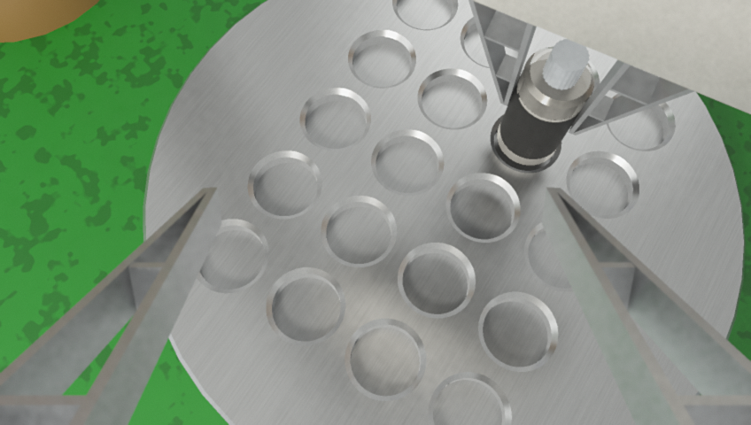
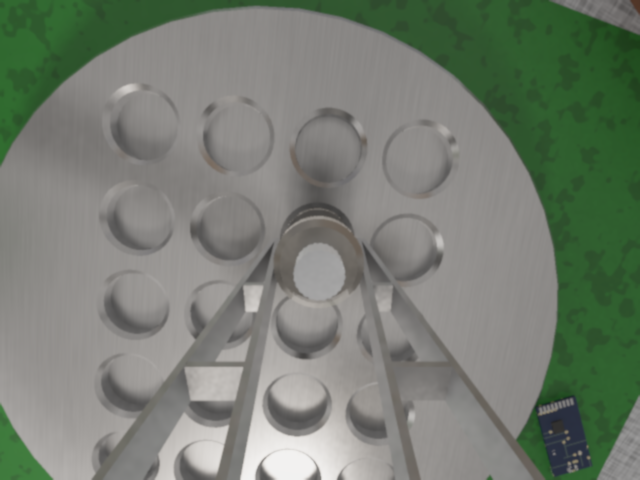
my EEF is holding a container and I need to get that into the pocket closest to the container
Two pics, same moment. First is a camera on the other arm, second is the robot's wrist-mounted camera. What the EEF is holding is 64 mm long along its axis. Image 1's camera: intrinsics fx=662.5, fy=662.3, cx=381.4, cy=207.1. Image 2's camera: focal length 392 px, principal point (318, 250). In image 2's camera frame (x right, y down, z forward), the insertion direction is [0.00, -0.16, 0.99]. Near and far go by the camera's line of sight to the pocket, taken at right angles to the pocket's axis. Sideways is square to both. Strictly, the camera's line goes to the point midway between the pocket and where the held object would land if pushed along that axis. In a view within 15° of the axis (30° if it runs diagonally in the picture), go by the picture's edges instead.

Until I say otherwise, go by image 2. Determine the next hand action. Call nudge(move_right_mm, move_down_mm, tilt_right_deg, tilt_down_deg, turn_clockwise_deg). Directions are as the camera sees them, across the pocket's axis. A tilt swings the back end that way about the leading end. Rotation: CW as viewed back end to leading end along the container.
nudge(0.0, 0.2, -1, 0, 0)
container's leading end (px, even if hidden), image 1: (526, 139)
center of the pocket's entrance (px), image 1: (525, 140)
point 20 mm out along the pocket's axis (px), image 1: (537, 117)
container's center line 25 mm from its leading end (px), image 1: (541, 111)
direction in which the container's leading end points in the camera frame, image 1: [-0.03, 0.35, 0.93]
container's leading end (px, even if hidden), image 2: (317, 239)
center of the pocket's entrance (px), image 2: (317, 240)
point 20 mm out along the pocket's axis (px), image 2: (317, 247)
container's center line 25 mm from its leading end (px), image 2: (317, 249)
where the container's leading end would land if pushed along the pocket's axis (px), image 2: (317, 239)
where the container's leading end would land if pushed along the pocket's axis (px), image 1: (526, 140)
